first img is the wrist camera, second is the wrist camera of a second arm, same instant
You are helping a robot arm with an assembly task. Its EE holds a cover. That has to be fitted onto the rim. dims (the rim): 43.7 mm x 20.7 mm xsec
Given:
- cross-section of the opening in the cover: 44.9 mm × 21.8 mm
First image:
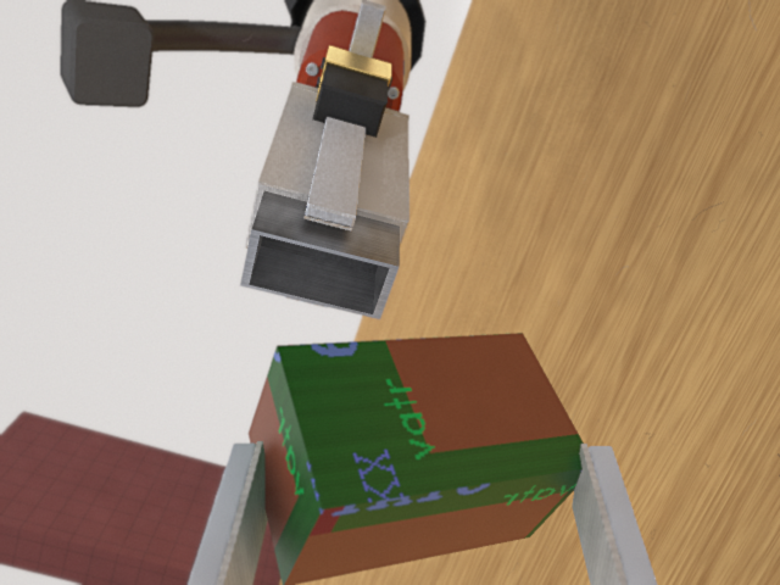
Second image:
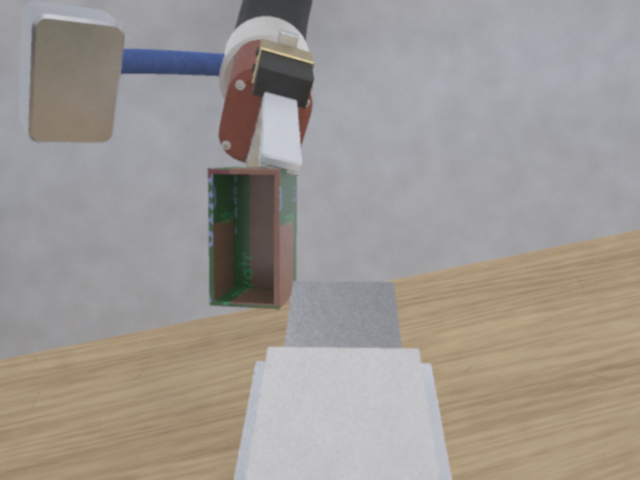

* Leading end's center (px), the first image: (387, 381)
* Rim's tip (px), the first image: (318, 276)
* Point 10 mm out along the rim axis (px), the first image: (315, 296)
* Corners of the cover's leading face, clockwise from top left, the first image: (276, 344), (522, 331), (470, 409), (247, 431)
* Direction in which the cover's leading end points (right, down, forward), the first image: [-0.31, -0.73, 0.61]
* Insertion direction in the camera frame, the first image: [0.02, -0.59, 0.81]
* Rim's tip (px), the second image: (342, 362)
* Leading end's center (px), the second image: (243, 239)
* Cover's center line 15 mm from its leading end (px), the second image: (255, 233)
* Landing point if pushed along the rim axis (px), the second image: (196, 401)
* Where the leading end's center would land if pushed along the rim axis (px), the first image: (393, 188)
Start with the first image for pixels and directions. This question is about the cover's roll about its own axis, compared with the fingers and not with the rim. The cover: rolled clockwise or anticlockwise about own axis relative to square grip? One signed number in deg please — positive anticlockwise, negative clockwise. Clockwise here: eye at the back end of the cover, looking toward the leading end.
-21
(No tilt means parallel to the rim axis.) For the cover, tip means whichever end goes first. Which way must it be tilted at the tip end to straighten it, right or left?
right
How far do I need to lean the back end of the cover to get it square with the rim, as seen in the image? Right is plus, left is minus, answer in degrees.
-21°
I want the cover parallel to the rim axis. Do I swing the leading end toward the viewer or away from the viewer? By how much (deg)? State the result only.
Away, 11°
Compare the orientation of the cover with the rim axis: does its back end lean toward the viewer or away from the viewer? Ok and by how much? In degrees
Away, 11°
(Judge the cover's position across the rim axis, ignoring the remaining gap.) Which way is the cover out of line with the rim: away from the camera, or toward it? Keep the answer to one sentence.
It is out of line toward the camera.
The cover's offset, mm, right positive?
18 mm
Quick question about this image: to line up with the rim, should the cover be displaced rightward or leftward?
It should be displaced leftward.
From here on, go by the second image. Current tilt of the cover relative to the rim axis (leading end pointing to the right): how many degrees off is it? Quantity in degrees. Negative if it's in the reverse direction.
-11
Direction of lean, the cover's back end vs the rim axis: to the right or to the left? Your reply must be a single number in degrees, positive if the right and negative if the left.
11
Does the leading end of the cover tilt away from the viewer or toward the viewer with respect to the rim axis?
Toward
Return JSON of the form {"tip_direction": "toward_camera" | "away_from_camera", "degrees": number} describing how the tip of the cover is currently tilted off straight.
{"tip_direction": "toward_camera", "degrees": 21}
